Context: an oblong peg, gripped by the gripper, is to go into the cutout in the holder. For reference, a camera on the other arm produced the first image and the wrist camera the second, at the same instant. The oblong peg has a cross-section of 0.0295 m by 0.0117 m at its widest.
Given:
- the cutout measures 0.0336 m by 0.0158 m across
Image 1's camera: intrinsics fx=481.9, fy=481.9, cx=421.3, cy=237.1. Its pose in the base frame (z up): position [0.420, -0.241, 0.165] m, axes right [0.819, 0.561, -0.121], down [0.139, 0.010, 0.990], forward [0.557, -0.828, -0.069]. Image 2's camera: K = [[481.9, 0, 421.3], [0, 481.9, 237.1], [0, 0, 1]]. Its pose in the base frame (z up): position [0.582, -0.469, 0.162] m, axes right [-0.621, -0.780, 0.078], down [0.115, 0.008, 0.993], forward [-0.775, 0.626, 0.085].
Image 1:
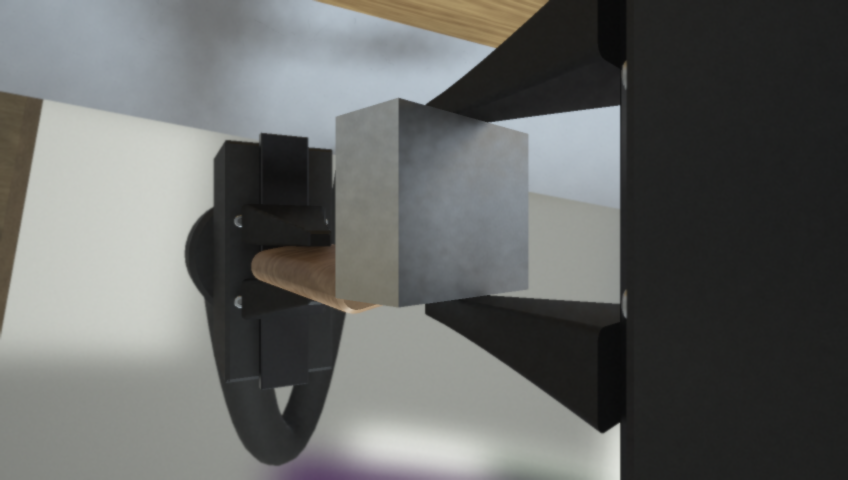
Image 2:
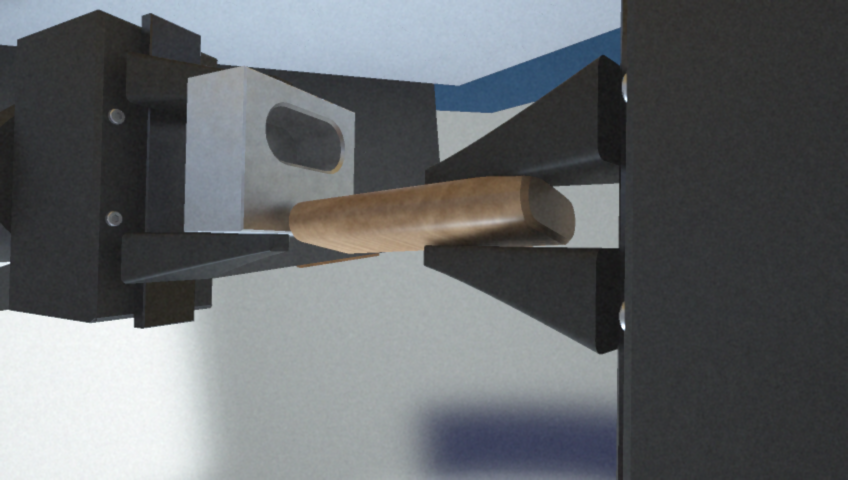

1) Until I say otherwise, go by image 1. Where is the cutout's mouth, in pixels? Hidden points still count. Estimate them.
(406, 185)

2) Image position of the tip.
(387, 284)

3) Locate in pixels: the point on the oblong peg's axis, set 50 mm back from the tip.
(311, 265)

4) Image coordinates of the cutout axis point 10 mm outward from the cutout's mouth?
(382, 188)

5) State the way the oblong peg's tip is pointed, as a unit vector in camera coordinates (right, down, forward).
[0.59, 0.05, -0.80]

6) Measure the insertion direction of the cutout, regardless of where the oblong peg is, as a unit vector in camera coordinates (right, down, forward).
[0.71, 0.00, -0.71]

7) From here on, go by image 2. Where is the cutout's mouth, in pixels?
(309, 140)

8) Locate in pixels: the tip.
(325, 229)

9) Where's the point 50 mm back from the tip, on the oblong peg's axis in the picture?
(466, 217)

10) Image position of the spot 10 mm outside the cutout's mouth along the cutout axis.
(336, 137)

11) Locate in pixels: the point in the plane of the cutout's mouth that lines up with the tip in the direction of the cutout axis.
(315, 229)

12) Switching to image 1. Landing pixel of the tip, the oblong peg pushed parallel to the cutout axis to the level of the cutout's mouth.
(396, 284)

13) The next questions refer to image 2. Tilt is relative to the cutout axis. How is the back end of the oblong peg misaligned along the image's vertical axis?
Tilted up

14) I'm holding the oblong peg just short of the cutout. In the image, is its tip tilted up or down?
Down

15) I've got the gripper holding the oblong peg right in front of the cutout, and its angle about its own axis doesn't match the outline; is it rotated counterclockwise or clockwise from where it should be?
It's rotated 11° clockwise from where it should be.

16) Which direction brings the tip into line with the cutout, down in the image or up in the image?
Up

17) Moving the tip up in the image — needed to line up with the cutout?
Yes

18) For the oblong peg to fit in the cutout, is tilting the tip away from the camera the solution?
No

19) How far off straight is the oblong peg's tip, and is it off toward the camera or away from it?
8°, away from the camera

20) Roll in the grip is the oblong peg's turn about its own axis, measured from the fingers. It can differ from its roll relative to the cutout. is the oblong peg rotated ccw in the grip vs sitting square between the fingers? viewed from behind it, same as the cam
no

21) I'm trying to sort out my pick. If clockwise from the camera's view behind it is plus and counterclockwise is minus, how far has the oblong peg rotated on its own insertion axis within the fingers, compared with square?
11°
